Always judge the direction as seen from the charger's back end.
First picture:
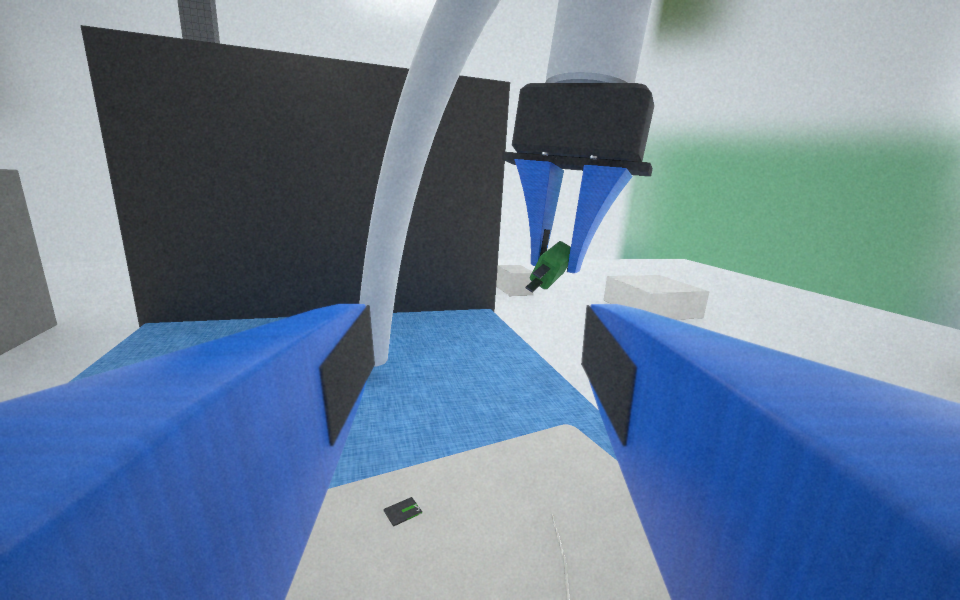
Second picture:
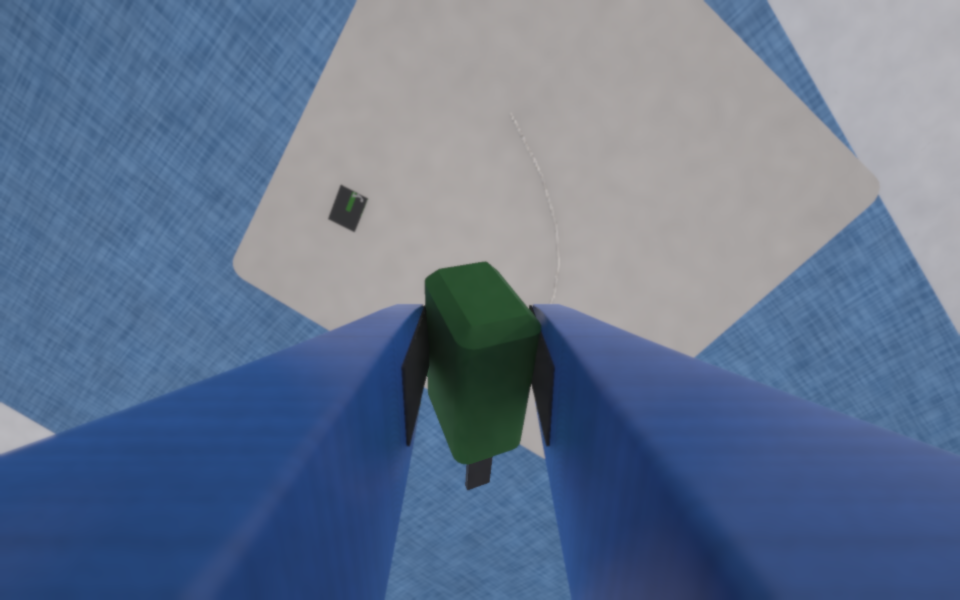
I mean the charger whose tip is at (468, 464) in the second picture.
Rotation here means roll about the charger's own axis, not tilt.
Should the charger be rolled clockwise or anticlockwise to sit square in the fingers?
clockwise
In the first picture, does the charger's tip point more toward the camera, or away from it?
toward
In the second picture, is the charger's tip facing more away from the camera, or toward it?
away
